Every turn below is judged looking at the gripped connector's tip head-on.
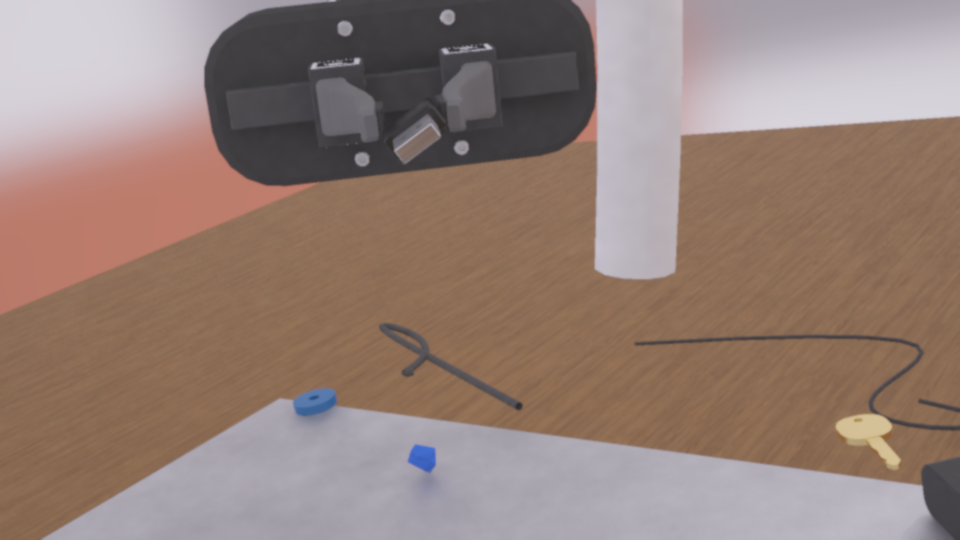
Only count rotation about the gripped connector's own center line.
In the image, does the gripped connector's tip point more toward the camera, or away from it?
Toward
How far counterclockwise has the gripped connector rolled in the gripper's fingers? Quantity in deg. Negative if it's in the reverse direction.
31
